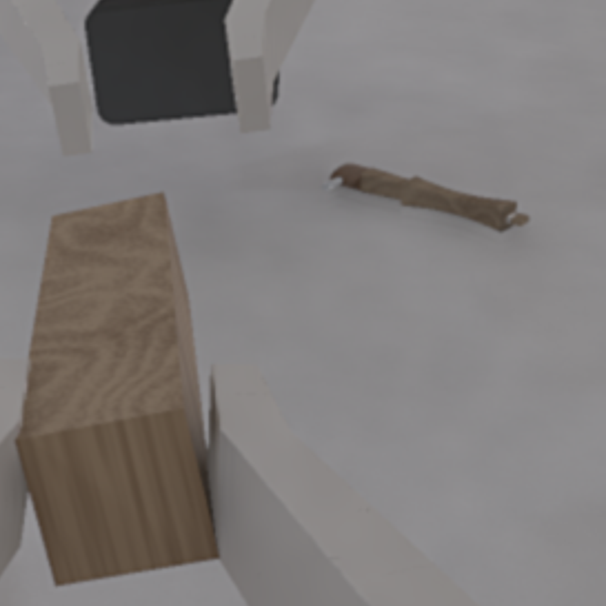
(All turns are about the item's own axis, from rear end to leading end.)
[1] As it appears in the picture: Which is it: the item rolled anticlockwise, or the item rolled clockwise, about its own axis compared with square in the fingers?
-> Anticlockwise
